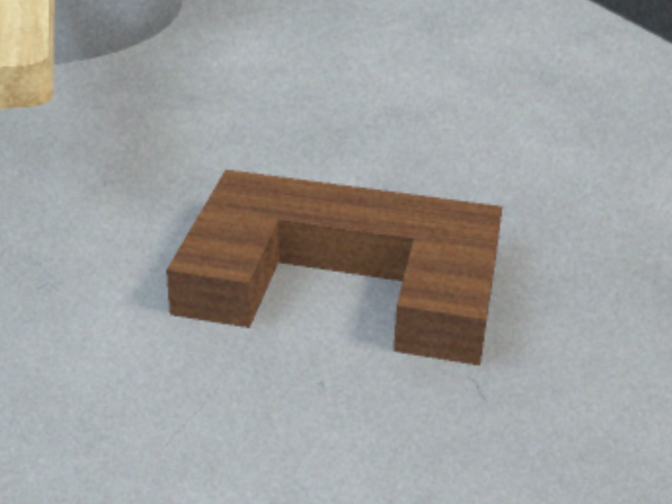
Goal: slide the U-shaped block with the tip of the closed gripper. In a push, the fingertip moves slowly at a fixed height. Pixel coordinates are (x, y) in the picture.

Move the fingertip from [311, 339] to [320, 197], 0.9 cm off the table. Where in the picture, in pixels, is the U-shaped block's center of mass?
[344, 250]

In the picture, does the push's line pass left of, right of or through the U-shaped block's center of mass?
Left of it

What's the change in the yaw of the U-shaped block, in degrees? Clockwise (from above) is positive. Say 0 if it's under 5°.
15
